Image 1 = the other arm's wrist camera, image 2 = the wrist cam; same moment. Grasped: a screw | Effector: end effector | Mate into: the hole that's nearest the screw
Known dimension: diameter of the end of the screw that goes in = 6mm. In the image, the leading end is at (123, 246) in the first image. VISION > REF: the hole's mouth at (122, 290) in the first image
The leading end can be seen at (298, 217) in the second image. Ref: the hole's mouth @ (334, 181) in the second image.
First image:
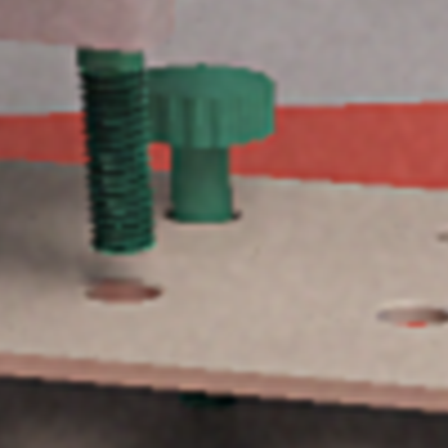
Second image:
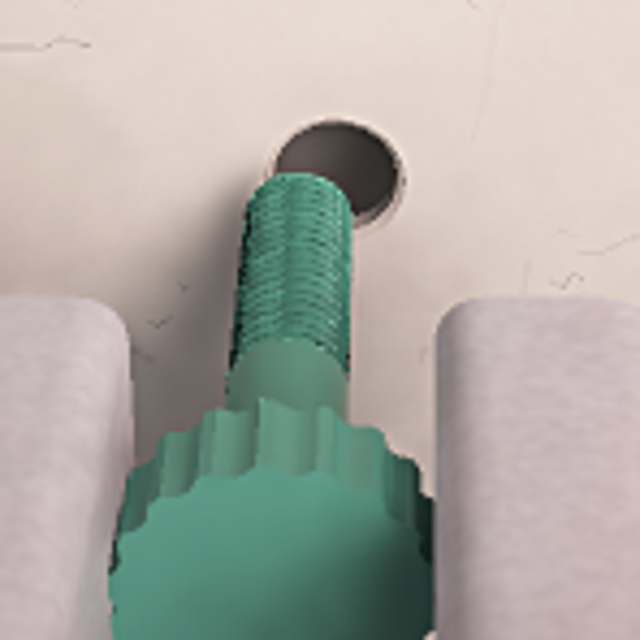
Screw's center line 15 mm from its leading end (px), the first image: (111, 73)
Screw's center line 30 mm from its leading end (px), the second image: (274, 585)
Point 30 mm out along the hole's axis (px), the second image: (316, 517)
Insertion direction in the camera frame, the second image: [0.00, -0.43, 0.90]
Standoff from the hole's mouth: 3.3 mm
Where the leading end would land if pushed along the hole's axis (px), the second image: (301, 186)
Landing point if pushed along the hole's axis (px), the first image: (125, 283)
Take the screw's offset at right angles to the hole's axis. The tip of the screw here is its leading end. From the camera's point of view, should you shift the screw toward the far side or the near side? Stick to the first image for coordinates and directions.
The near side
